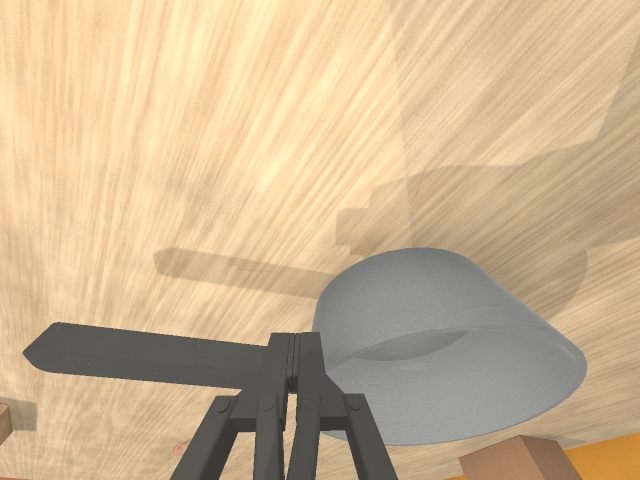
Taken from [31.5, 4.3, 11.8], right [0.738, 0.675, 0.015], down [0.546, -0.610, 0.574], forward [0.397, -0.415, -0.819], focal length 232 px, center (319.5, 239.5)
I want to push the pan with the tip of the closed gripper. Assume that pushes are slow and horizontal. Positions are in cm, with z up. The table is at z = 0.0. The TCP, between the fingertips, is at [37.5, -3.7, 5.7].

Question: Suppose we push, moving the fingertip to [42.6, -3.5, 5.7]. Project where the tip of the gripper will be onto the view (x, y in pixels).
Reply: [371, 374]

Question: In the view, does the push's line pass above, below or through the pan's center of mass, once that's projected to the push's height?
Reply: Through it

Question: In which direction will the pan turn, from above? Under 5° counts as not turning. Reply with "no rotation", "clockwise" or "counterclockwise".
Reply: no rotation

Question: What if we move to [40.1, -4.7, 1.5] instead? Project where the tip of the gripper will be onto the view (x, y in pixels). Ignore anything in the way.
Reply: [321, 302]

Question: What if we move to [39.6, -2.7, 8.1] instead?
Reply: [349, 405]

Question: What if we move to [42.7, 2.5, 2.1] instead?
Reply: [442, 268]

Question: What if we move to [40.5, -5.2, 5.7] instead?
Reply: [322, 374]
